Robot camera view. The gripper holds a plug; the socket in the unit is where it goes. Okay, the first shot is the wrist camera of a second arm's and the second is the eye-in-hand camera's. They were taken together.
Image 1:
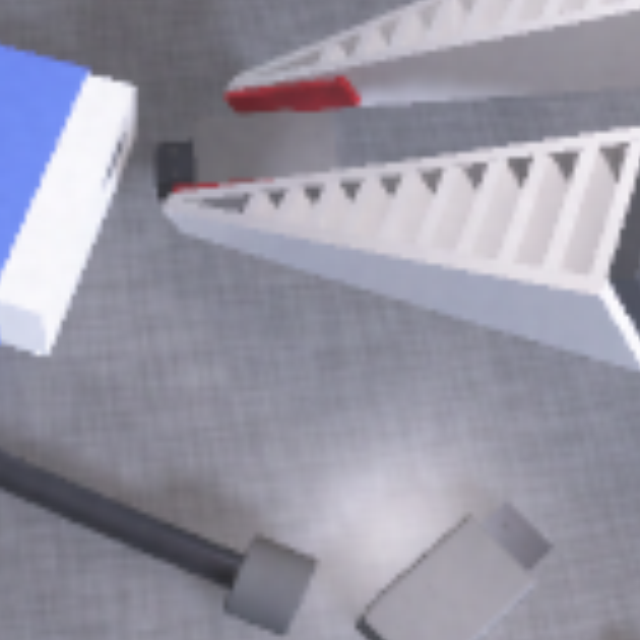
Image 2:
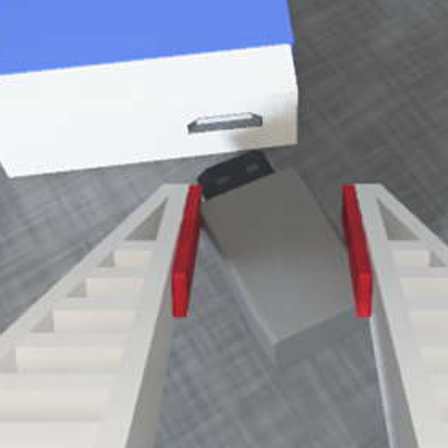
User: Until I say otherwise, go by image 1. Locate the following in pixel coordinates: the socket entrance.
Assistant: (114, 158)
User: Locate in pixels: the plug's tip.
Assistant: (156, 170)
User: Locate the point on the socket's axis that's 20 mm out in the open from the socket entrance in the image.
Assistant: (200, 182)
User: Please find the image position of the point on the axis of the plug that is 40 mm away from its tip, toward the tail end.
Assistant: (335, 153)
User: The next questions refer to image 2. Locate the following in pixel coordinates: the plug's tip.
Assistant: (229, 165)
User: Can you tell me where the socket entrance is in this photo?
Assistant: (224, 122)
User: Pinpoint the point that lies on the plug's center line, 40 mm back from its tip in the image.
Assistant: (324, 333)
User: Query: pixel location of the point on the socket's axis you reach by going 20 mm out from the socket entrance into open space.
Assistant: (234, 212)
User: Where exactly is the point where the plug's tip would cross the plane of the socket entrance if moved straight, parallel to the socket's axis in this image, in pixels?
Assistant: (224, 122)
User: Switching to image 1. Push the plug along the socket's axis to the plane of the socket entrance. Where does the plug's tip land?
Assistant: (114, 158)
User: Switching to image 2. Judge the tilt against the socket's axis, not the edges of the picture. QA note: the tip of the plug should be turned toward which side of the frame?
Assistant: Right
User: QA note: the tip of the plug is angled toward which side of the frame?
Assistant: Left
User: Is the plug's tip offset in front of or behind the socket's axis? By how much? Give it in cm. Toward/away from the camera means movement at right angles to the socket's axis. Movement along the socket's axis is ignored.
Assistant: 0.0 cm
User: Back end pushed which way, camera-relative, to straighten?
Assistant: Away from the camera.
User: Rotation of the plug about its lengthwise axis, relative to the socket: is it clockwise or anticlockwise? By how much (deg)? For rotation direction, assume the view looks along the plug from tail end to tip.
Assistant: Clockwise, 1°
